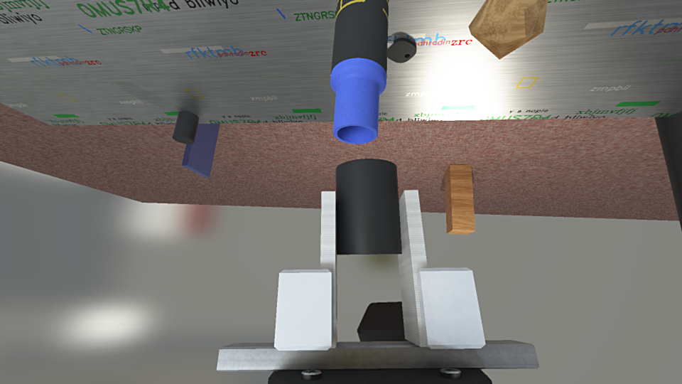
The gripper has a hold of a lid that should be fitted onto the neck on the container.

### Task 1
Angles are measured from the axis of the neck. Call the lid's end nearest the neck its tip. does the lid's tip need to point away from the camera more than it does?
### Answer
yes
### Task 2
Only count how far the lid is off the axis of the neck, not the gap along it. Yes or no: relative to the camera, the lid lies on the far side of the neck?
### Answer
No
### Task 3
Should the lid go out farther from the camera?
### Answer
Yes
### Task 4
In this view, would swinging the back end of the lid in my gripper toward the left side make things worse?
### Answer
No
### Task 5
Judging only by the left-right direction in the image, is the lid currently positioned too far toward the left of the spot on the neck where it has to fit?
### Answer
No
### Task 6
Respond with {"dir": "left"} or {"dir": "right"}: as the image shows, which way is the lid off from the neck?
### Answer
{"dir": "right"}
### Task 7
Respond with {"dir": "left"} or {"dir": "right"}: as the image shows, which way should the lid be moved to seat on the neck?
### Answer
{"dir": "left"}
